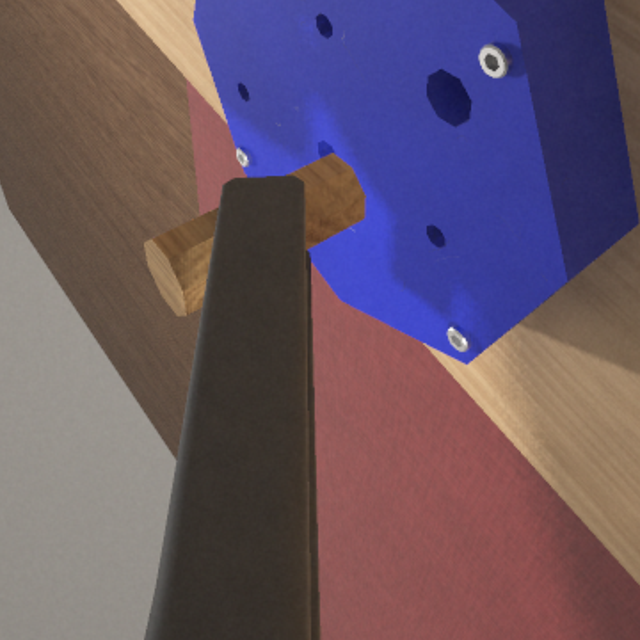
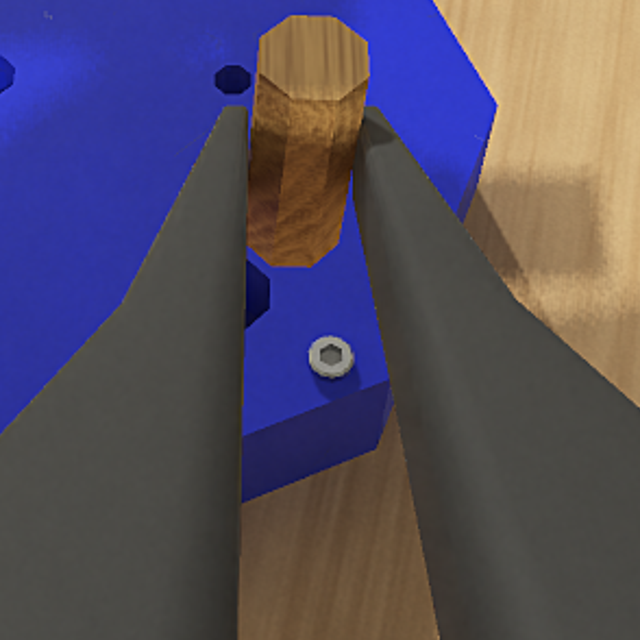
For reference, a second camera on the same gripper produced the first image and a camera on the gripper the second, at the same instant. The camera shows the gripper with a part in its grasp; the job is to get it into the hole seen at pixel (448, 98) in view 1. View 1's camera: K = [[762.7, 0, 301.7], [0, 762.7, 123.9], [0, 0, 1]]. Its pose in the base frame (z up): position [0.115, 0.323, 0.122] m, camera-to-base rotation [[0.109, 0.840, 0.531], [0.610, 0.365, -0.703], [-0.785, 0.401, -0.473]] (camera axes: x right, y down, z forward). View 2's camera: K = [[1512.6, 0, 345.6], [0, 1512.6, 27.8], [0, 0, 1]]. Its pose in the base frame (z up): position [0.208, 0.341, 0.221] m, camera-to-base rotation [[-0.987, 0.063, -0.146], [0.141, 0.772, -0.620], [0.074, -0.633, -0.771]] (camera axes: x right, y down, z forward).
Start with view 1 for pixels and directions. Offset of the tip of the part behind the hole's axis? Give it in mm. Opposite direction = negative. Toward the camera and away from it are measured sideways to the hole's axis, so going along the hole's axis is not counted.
-13.5
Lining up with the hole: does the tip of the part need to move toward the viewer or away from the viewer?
Away
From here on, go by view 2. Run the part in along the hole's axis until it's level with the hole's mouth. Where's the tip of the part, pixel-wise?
(277, 371)
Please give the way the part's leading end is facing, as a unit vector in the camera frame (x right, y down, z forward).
[-0.11, 0.66, 0.75]
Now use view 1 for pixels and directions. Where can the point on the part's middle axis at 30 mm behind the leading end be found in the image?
(177, 271)
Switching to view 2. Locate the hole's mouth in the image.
(229, 293)
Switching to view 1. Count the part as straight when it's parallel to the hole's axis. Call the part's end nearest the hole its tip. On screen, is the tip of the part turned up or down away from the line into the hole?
down
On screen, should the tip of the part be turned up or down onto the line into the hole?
up
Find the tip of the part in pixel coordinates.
(342, 188)
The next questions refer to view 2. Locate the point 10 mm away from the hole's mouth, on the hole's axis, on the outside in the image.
(230, 258)
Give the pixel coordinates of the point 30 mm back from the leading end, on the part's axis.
(312, 69)
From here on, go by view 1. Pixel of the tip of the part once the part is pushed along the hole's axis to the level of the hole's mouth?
(500, 96)
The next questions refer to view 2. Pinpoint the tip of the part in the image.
(290, 226)
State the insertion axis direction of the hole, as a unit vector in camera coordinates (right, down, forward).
[-0.07, 0.63, 0.77]
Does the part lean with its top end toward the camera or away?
away
